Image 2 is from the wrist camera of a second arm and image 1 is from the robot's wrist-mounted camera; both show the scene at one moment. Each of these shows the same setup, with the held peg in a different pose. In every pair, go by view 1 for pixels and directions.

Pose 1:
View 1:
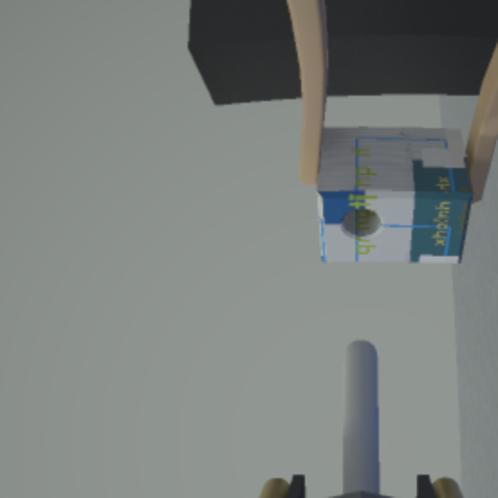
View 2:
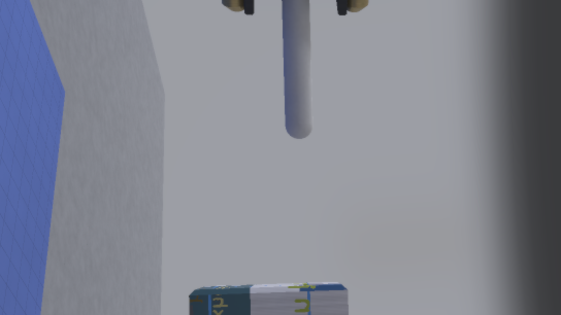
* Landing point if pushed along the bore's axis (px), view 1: (360, 224)

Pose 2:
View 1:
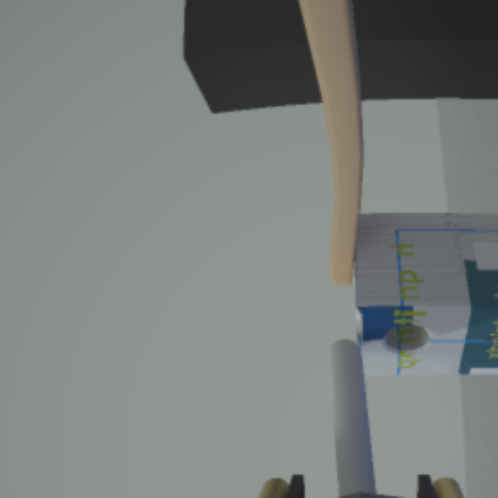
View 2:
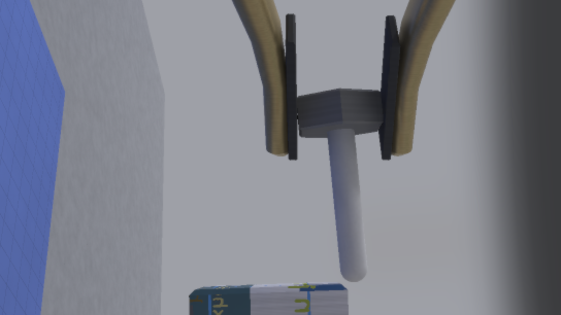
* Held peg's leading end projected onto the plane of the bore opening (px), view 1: (344, 341)
